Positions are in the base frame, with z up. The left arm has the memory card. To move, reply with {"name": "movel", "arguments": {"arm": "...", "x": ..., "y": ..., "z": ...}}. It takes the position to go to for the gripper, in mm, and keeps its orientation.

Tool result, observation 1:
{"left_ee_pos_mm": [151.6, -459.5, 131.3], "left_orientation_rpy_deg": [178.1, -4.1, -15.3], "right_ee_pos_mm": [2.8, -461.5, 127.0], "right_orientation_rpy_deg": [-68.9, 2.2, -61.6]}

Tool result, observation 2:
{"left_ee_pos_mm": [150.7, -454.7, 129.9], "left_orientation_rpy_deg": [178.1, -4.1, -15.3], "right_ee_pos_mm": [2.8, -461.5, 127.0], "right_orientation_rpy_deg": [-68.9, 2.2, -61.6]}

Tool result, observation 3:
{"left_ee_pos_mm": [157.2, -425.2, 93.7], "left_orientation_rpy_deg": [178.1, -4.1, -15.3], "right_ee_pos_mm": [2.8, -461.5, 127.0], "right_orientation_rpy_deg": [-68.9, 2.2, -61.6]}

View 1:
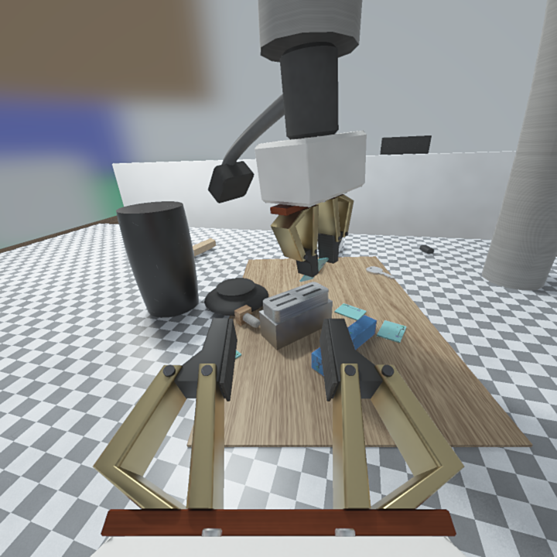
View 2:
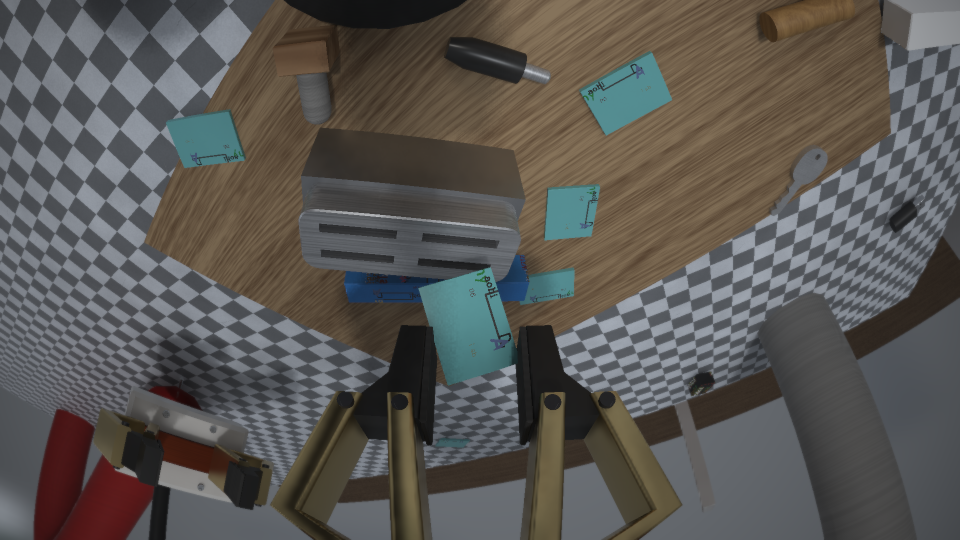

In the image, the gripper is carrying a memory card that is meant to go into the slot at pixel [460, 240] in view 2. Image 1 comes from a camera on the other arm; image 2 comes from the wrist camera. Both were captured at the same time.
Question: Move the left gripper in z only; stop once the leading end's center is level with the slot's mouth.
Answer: {"name": "movel", "arguments": {"arm": "left", "x": 157.2, "y": -425.2, "z": 81.2}}
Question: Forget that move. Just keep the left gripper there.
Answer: {"name": "movel", "arguments": {"arm": "left", "x": 157.2, "y": -425.2, "z": 93.7}}
